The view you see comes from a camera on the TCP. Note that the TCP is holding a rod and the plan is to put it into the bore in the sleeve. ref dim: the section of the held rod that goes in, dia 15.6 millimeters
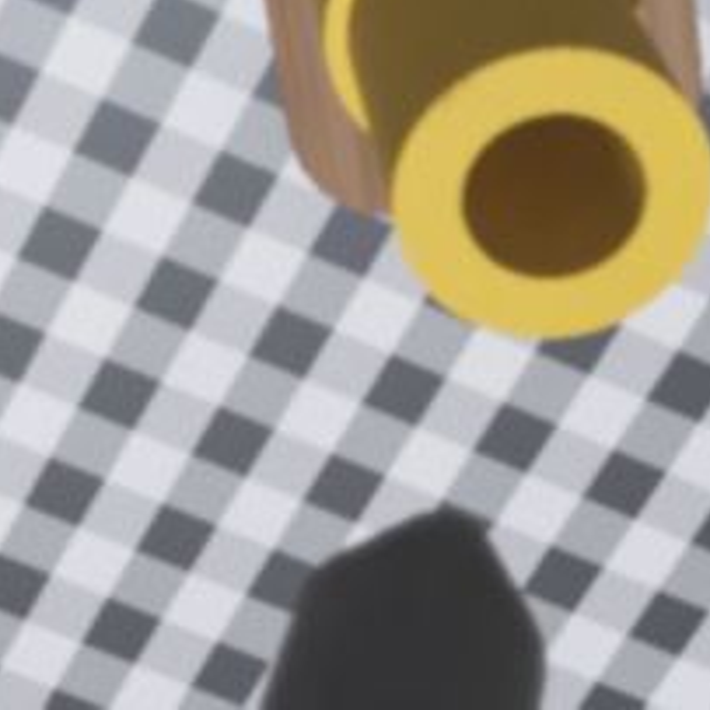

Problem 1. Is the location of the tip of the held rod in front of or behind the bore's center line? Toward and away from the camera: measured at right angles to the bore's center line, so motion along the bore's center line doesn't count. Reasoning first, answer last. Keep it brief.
Tip at (445,554), bore at (553,197)
Gap along the axis ≈ 49.4 mm
Pushed straight in, it lands at (355,194)
Its miss has a component of 61.9 px toward the viewer
Scale that way ≈ 10.54 px/mm
Offset = 61.9 / 10.54 = 5.9 mm
Answer: In front

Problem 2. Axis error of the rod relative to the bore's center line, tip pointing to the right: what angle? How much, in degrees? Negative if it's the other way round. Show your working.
Tip at (445,554)
10 mm back along its center line: (416,653)
If it were straight, that would be at (470,656)
The difference has a component of 50.9 px to the left
At about 16.57 px/mm, that's 50.9 / 16.57 = 3.1 mm
Its tail end leans asin(3.1 / 10) = 18° that way, so its tip points to the right
Answer: +18

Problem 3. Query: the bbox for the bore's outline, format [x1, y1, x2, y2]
[459, 112, 648, 279]

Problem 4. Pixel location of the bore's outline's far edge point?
(578,275)

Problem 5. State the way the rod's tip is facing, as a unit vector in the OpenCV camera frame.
[0.32, -0.34, 0.88]

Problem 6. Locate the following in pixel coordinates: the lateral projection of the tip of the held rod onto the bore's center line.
(705,557)
